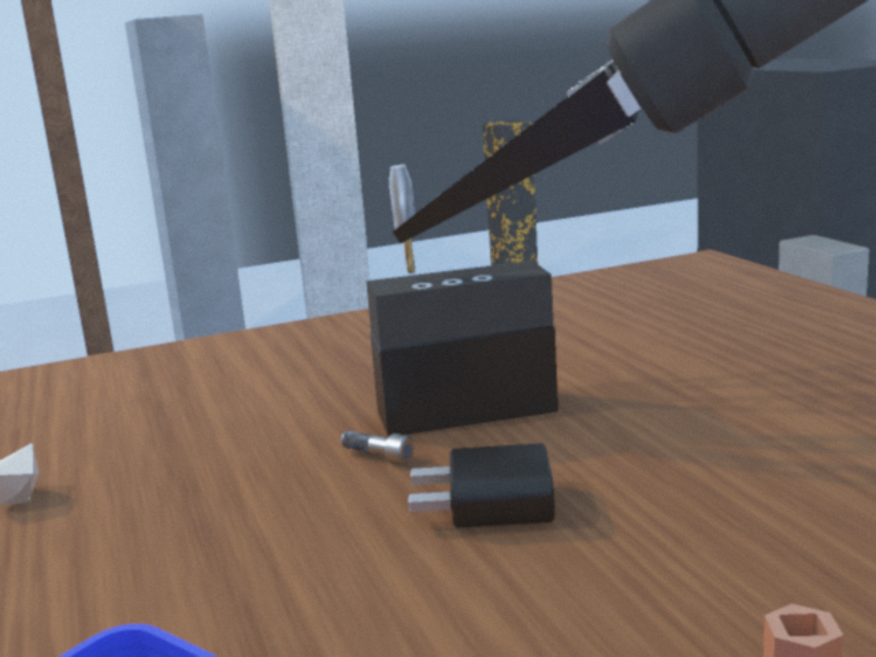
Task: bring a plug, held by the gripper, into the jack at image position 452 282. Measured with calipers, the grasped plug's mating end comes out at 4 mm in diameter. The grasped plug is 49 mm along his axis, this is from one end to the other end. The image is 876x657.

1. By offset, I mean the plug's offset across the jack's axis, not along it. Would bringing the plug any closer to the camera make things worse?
No
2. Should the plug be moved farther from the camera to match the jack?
No
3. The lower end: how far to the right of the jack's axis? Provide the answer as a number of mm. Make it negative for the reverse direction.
-18
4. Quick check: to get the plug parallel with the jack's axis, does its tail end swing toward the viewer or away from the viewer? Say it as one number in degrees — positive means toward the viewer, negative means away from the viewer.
1
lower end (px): [411, 272]
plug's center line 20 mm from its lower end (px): [406, 229]
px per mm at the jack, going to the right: 2.2
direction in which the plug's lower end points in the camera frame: [0.12, 0.95, 0.29]
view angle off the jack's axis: 75°
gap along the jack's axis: 3 mm
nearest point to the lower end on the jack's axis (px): [451, 275]
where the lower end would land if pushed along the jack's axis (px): [412, 279]
